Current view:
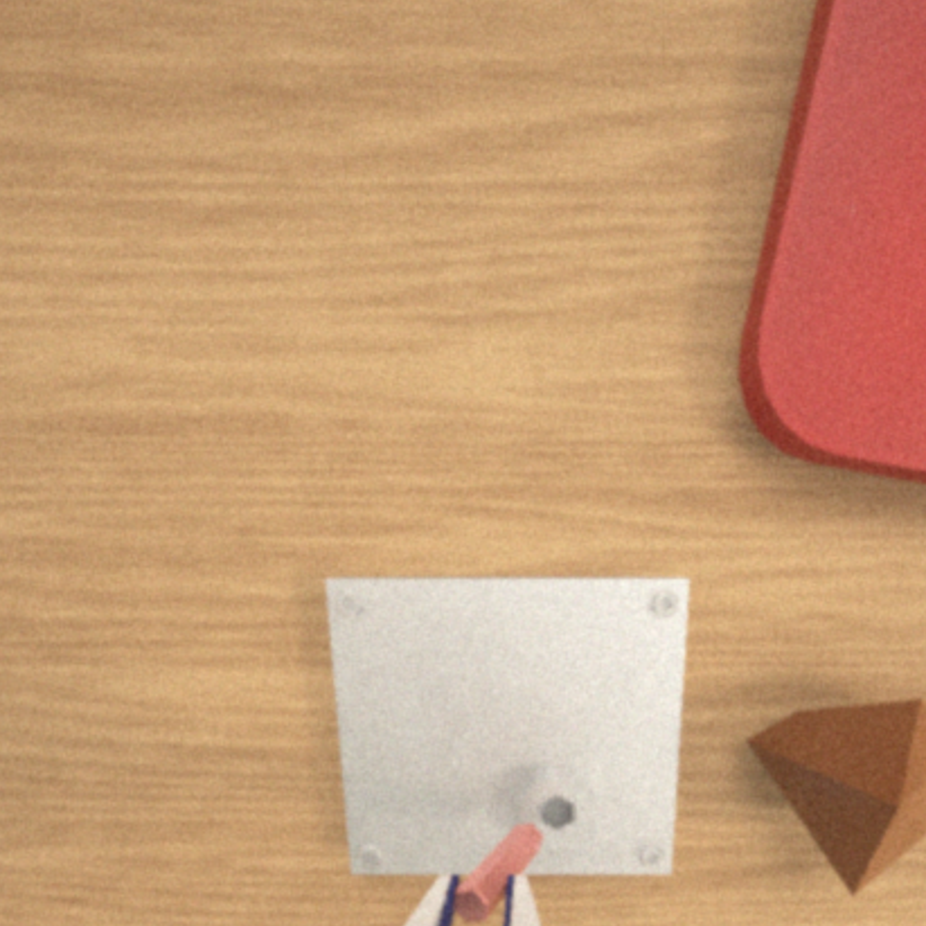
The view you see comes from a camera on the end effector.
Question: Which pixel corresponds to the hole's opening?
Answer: (557, 815)
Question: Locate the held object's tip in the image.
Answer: (528, 837)
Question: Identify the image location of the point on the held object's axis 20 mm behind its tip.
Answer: (499, 871)
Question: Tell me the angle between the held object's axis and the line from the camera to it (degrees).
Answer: 28 degrees
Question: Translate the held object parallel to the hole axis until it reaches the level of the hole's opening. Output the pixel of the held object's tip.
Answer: (528, 824)
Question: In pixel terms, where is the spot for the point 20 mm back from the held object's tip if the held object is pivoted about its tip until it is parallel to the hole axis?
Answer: (527, 874)
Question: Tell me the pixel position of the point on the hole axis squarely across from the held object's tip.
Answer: (558, 827)
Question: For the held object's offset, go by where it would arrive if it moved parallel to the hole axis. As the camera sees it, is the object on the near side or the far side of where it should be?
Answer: the far side
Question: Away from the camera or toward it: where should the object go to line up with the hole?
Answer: Toward it
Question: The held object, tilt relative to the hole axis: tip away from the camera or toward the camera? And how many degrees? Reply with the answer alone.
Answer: Away, 1 degree
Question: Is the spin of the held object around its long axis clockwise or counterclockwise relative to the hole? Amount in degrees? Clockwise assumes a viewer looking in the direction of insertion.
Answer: Clockwise, 15 degrees
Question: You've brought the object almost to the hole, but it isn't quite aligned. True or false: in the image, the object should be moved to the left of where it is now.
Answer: False
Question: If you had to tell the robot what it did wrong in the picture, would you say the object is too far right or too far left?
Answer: I'd say it's too far left.
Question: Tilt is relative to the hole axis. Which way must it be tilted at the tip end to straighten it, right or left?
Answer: left
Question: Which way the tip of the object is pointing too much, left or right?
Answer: It points too much to the right.
